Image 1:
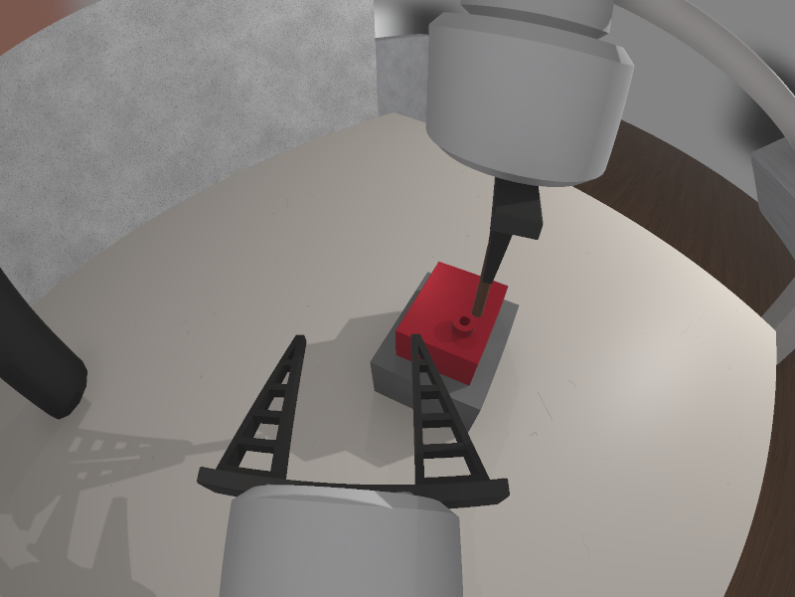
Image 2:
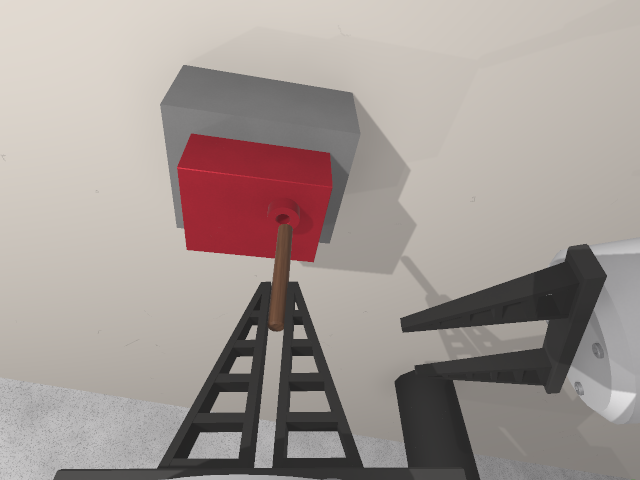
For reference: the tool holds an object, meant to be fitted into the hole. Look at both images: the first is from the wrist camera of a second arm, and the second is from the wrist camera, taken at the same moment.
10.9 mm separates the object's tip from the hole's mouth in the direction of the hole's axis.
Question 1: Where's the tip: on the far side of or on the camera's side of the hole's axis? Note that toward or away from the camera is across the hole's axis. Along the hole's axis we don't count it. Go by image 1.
camera's side
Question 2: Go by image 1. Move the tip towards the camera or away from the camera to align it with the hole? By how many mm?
1.6 mm away
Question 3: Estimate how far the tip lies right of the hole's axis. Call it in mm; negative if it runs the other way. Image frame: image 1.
5.6
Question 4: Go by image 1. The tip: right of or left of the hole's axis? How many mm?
5.6 mm right
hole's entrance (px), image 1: (464, 320)
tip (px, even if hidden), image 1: (476, 313)
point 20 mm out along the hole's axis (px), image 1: (470, 297)
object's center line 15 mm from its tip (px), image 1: (482, 294)
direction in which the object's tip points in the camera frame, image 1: [0.01, 0.67, 0.74]
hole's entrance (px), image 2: (283, 219)
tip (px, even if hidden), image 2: (285, 228)
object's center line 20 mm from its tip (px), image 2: (282, 265)
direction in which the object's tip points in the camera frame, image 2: [0.00, -0.72, 0.70]
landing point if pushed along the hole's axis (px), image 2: (286, 210)
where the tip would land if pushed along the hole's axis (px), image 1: (473, 325)
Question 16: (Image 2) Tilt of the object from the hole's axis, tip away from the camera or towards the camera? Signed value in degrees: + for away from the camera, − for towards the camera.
0
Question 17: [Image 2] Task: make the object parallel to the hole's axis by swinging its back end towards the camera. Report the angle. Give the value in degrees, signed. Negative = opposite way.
0
